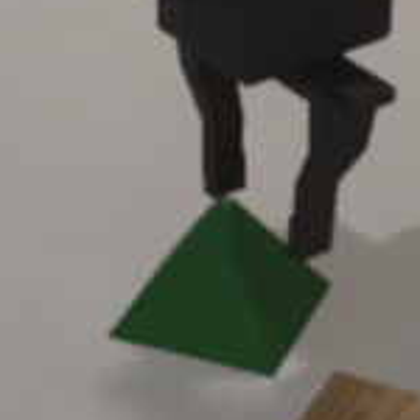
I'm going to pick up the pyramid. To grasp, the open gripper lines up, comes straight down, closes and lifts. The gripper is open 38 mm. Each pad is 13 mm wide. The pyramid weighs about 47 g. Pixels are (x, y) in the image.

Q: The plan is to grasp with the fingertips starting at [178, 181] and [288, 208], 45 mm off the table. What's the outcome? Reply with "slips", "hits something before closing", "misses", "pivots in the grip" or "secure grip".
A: misses
